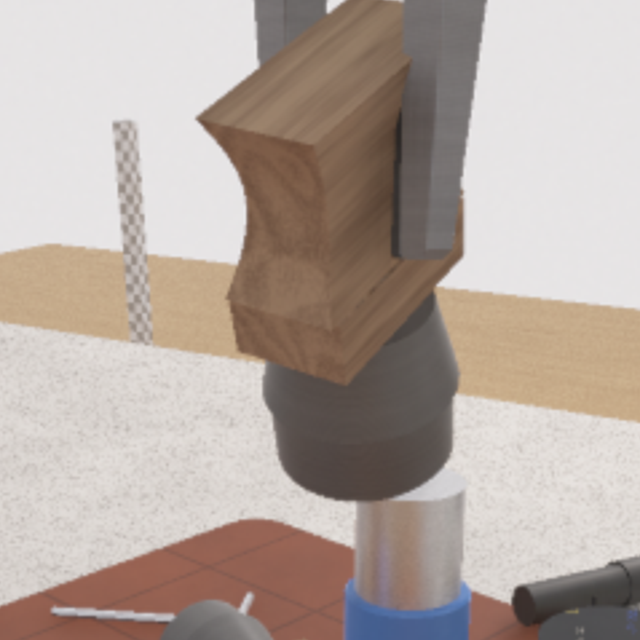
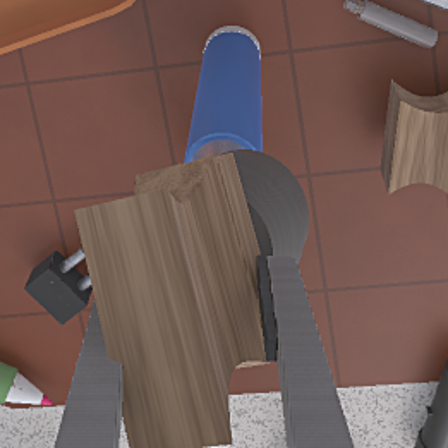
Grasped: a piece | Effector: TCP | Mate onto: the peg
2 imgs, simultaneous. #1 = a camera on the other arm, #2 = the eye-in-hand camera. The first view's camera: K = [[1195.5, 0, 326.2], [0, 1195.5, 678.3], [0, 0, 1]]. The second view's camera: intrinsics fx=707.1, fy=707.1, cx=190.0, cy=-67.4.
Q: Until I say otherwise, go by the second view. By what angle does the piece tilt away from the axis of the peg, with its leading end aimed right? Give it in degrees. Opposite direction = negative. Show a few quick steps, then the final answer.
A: Leading end at (248, 211)
50 mm back along its center line: (182, 283)
If it were straight, that would be at (246, 368)
The difference has a component of 67.5 px left
At about 5.21 px/mm, that's 67.5 / 5.21 = 13.0 mm
Its back end leans asin(13.0 / 50) = 15° that way, so its leading end points right
Final answer: 15

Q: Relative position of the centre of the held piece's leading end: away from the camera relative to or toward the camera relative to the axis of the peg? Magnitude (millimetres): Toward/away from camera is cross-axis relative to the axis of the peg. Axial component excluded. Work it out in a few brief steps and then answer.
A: The second view: leading end at (248, 211), peg at (219, 211)
The first view: leading end at (365, 442), peg at (411, 481)
Let g be the gap along the axis, d the offset away from the second view's camera, and s the offset to the right in the second view
s ≈ 7.6 mm
In the second view it looks -0.7 mm out along the axis: 0.56 g + 0.83 d - 0.03 s = -0.7
In the first view it looks 6.8 mm out along the axis: 0.94 g + 0.21 d + 0.26 s = 6.8
Solving: g = 6.2 mm, d = -4.7 mm
Final answer: toward, 4.7 mm

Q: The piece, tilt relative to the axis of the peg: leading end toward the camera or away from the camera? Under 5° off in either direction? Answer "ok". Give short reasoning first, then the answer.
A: Leading end at (248, 211)
50 mm back along its center line: (182, 283)
If it were straight, that would be at (246, 368)
The difference has a component of 63.2 px toward the camera
At about 4.44 px/mm, that's 63.2 / 4.44 = 14.2 mm
Its back end leans asin(14.2 / 50) = 16° that way, so its leading end points away from the camera
Final answer: away
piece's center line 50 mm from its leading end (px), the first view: (344, 179)
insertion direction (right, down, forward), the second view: [0.09, -0.21, 0.97]
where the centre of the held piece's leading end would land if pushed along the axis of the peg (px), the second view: (248, 198)
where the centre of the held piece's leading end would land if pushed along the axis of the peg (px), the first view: (364, 475)
